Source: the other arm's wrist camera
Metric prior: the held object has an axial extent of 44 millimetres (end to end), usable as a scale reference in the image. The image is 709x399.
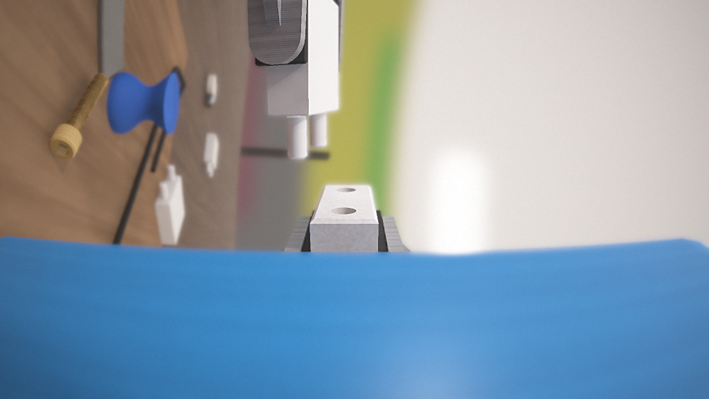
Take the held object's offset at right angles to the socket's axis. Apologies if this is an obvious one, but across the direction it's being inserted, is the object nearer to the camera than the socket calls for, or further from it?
further
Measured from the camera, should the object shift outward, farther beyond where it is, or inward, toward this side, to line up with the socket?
Inward
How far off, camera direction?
12.6 mm too far from the camera.
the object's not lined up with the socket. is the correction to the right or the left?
to the right
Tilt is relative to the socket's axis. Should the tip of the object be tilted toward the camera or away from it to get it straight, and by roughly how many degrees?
Toward the camera, 1.9°
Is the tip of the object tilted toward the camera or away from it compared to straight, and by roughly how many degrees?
Away from the camera, 1.9°
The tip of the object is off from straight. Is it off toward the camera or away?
away
